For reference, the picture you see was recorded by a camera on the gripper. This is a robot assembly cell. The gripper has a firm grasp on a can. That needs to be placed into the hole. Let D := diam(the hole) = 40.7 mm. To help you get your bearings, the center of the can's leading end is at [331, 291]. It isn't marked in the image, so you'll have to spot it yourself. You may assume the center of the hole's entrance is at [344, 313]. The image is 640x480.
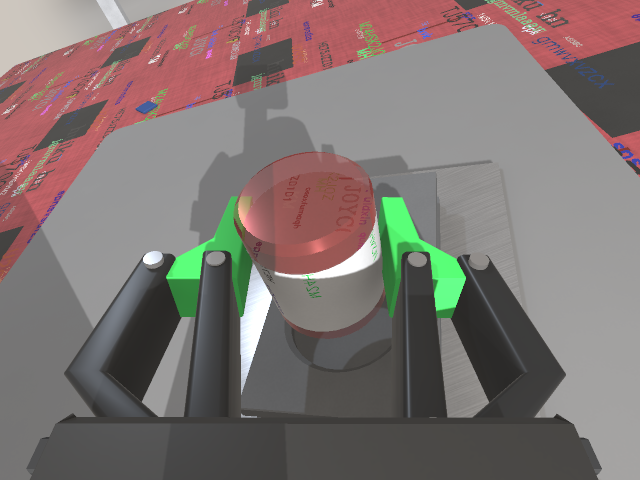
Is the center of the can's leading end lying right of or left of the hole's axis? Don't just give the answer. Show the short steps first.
Bottom at [331, 291], hole at [344, 313]
Gap along the axis ≈ 13.0 mm
Pushed straight in, it lands at [341, 313]
Its miss has a component of 2.7 px left
Scale that way ≈ 2.83 px/mm
Offset = 2.7 / 2.83 = 1.0 mm
=> Left
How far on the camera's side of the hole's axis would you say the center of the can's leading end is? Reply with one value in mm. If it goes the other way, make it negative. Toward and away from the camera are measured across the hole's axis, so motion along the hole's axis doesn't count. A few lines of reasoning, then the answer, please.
Bottom at [331, 291], hole at [344, 313]
Gap along the axis ≈ 13.0 mm
Pushed straight in, it lands at [341, 313]
Its miss has a component of 1.0 px away from the camera
Scale that way ≈ 2.29 px/mm
Offset = 1.0 / 2.29 = 0.4 mm
=> -0.4
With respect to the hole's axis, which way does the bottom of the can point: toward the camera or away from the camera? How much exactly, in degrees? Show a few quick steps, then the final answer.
Bottom at [331, 291]
30 mm back along its center line: [313, 234]
If it were straight, that would be at [304, 227]
The difference has a component of 8.8 px toward the camera
At about 2.31 px/mm, that's 8.8 / 2.31 = 3.8 mm
Its rear end leans asin(3.8 / 30) = 7° that way, so its bottom points away from the camera
=> Away, 7°
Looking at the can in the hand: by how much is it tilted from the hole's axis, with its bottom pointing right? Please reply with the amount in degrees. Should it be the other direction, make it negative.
-3
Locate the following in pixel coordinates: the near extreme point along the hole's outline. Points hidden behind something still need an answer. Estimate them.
[364, 360]
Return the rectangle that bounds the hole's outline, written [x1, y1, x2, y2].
[289, 269, 401, 366]
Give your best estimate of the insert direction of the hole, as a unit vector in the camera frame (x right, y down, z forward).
[0.28, 0.69, 0.67]
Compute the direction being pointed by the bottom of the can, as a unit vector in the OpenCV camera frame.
[0.19, 0.62, 0.76]
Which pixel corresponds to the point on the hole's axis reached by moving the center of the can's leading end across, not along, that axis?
[334, 291]
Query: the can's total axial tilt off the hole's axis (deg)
8°
